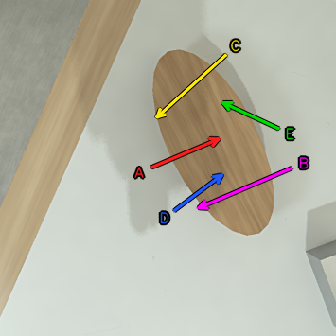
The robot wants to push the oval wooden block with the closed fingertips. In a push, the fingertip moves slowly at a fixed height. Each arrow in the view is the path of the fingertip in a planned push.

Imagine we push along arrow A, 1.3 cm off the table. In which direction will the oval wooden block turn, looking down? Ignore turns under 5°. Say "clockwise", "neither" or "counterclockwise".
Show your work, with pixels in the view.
The push goes from (152, 167) to (218, 139).
In the view, it goes mostly right.
The center of mass is at (211, 142).
The push's line passes through the center of mass.
Pushing right, through the center of mass, slides it with almost no turn.
Answer: neither
